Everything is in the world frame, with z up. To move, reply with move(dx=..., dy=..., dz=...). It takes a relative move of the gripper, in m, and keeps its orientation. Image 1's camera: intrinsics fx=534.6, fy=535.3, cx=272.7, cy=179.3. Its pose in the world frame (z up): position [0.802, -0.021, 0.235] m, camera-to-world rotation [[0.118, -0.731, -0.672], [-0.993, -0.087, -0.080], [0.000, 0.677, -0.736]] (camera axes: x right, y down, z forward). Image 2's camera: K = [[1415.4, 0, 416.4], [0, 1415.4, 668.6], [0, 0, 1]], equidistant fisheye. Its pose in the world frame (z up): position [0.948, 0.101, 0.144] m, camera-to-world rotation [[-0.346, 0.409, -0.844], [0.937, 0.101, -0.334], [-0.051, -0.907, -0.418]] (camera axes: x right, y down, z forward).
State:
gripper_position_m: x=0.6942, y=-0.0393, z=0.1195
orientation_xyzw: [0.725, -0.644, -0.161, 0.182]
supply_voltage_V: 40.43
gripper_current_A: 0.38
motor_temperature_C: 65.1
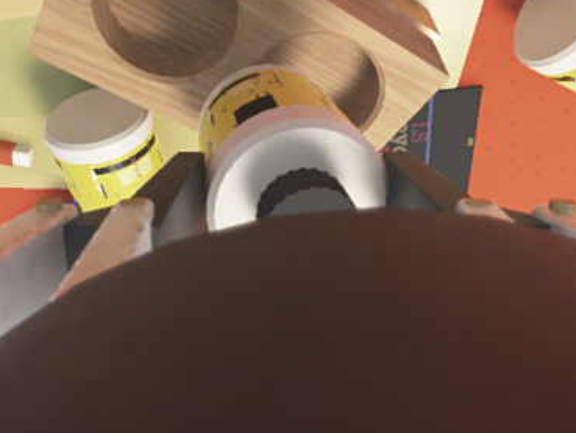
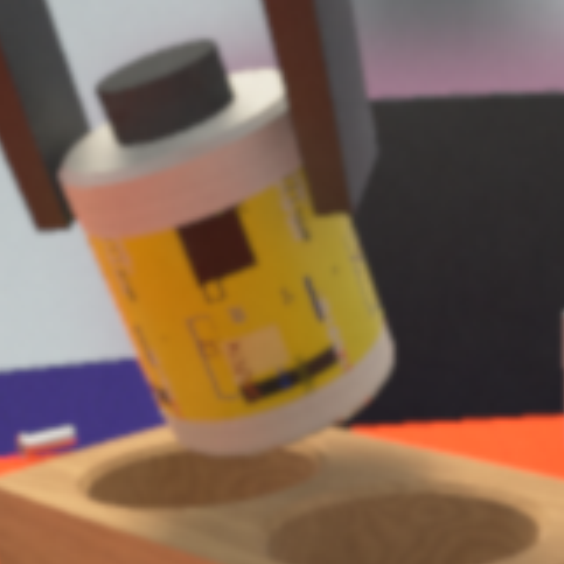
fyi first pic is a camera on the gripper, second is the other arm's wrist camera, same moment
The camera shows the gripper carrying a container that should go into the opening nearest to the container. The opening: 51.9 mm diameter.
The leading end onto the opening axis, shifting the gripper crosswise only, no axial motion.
move(dx=0.0065, dy=-0.0186, dz=0.0000)
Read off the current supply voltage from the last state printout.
40.43 V
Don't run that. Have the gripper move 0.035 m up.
move(dx=0.0000, dy=0.0000, dz=0.0350)
